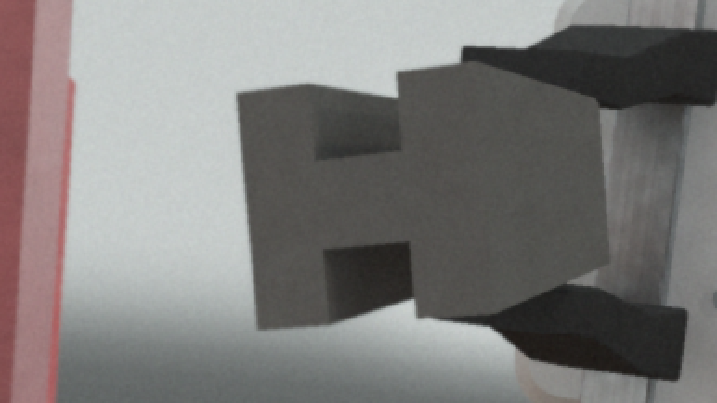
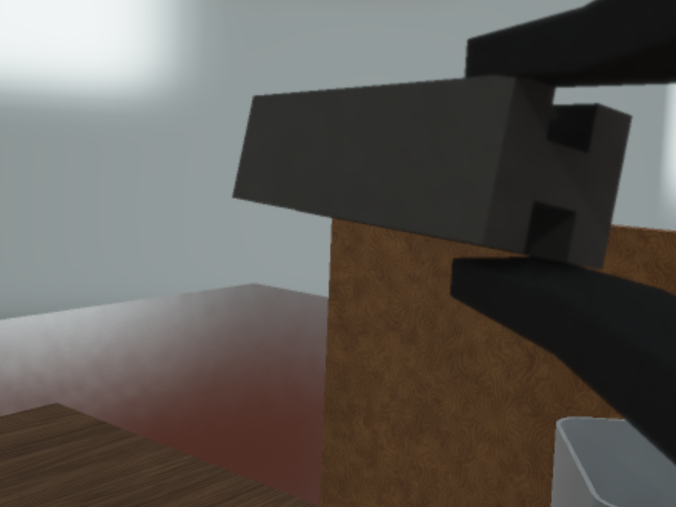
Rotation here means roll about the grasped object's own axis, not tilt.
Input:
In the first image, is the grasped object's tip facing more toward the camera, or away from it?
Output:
Toward
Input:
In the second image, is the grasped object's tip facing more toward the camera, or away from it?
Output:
Away
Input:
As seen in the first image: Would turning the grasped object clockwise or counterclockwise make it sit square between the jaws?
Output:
Clockwise
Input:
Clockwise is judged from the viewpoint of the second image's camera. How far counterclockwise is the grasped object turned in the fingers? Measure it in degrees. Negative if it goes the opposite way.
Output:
-11
